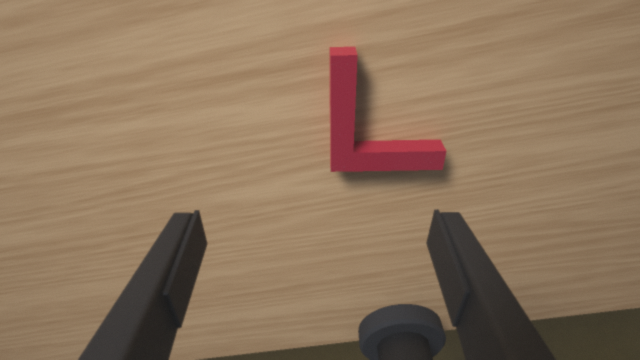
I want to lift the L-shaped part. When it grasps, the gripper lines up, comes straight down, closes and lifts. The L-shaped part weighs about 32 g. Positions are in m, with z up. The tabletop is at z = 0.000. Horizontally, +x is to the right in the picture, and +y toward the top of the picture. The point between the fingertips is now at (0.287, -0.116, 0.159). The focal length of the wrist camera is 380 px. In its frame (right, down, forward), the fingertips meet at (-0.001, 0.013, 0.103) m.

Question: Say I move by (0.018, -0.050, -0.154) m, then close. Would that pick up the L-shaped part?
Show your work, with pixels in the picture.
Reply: Open fingertips: (298, 120) and (389, 120)
Their height above the table: 0.004 m
Way in: clear.
The fingers overlap it by 0.011 m from their tips.
Width at the pads: 0.015 m
Once gripped, the pads press on it head-on.
Weight: about 32 g
Center of mass: (366, 132), 0.018 m horizontally from the middle of where it's gripped
The pads can hold that.
Answer: Yes.
